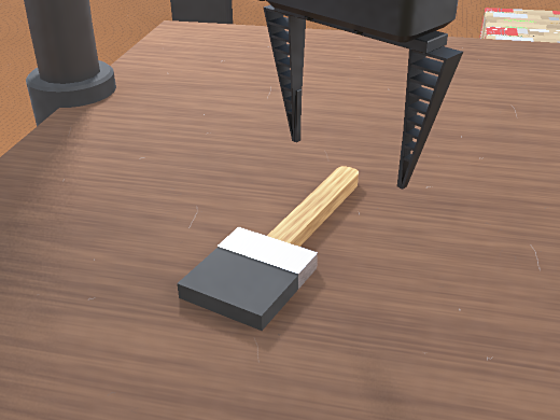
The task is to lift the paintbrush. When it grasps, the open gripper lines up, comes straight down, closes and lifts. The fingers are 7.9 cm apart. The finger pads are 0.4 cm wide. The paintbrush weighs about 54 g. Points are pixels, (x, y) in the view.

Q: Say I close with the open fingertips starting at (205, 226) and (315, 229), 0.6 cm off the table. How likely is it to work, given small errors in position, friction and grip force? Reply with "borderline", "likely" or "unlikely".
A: likely
